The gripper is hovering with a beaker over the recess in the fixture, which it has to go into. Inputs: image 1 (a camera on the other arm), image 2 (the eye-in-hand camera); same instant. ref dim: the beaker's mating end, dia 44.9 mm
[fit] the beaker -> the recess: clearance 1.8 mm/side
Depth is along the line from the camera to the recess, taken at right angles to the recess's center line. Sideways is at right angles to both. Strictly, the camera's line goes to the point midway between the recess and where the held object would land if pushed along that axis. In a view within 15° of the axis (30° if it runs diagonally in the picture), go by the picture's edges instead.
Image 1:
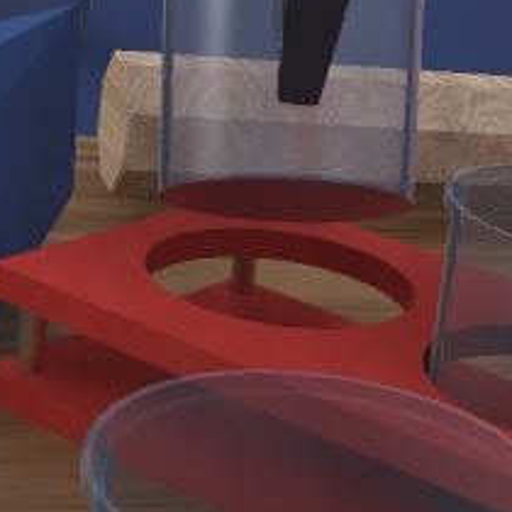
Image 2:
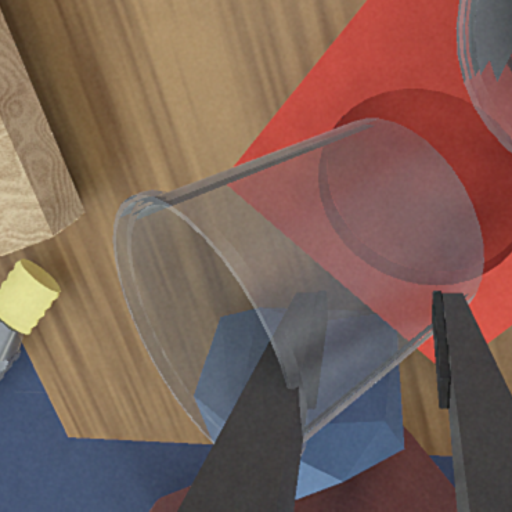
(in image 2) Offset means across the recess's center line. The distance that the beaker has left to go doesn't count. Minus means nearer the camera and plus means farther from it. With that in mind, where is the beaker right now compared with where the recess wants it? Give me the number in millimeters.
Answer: +1.6 mm
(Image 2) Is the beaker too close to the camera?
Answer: No.
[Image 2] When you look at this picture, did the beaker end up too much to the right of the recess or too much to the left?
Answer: left
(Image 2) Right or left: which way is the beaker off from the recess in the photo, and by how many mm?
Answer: Left, 1.8 mm
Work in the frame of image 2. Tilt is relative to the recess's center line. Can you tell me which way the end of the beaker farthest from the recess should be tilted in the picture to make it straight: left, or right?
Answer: Right
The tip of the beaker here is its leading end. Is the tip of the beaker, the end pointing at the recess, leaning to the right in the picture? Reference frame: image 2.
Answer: Yes
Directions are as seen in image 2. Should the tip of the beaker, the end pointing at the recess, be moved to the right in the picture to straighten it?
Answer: No
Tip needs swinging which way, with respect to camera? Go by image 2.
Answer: Away from the camera.
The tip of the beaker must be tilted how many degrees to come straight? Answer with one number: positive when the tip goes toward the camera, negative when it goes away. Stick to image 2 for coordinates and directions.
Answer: -14°
